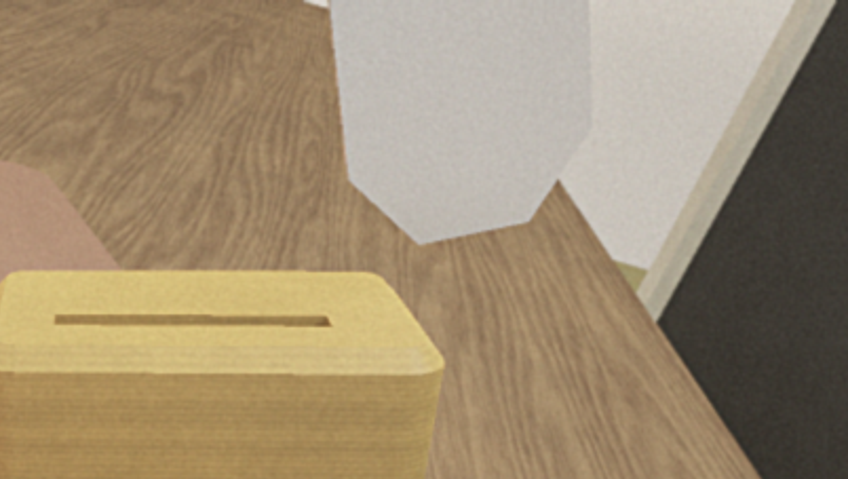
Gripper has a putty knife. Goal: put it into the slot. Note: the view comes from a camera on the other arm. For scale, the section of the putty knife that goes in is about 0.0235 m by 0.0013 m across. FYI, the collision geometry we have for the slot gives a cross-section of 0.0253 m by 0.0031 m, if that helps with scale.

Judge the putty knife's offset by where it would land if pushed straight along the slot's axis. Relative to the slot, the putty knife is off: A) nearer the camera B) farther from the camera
B
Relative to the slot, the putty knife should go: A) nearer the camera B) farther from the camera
A
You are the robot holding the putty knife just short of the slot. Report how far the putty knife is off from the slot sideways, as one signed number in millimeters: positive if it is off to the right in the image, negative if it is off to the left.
+25.4 mm
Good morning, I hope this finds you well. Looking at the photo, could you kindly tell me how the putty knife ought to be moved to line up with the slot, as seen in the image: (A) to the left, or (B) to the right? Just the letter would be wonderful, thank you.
A
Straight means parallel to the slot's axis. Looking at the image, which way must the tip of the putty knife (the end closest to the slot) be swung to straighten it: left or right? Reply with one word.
left
